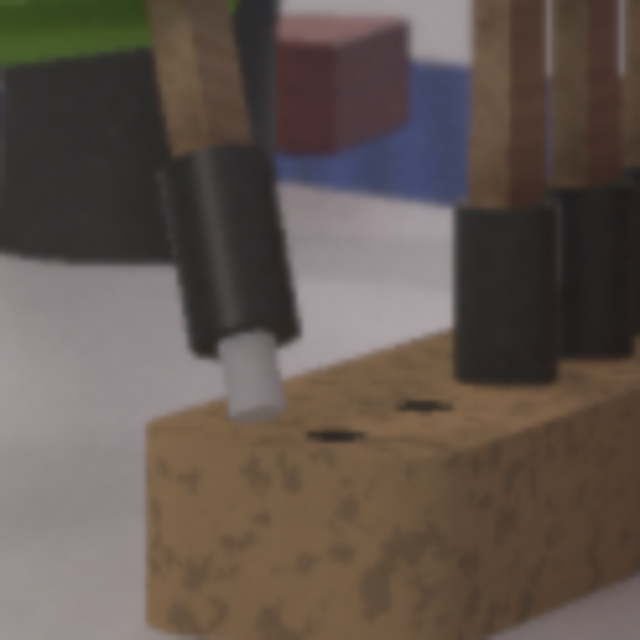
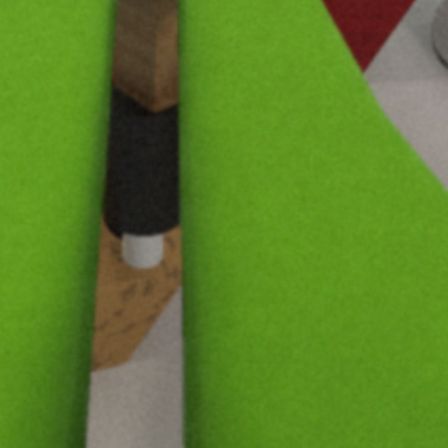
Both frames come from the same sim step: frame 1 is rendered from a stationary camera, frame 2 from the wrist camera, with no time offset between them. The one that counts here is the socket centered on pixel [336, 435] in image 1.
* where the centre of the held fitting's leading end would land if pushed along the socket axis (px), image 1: [258, 444]
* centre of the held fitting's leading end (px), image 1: [258, 414]
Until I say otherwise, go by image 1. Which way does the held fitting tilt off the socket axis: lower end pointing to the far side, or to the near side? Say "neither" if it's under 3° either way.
near side
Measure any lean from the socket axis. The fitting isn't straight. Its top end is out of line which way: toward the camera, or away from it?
away
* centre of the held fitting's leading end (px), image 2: [142, 256]
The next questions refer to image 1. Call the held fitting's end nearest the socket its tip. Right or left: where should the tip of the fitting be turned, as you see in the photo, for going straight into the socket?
left
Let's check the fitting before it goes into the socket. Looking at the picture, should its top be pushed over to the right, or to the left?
Right
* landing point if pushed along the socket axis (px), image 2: [132, 271]
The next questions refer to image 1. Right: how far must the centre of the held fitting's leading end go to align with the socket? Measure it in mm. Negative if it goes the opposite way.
6.6
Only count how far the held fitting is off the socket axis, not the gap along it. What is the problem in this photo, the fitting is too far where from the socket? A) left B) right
A
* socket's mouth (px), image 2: [122, 227]
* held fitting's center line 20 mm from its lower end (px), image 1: [219, 190]
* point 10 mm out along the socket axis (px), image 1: [337, 318]
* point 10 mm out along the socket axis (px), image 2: [162, 168]
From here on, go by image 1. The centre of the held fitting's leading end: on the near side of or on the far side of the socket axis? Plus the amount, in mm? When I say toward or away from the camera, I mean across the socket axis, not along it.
4.2 mm to the near side
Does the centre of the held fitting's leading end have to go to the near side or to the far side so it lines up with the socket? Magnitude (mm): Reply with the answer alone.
4.2 mm to the far side
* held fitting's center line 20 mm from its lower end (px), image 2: [146, 111]
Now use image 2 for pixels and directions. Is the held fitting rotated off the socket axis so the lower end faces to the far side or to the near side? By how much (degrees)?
10° to the far side
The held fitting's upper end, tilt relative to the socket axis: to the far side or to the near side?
near side
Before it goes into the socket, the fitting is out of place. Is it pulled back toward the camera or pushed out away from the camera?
Pulled back
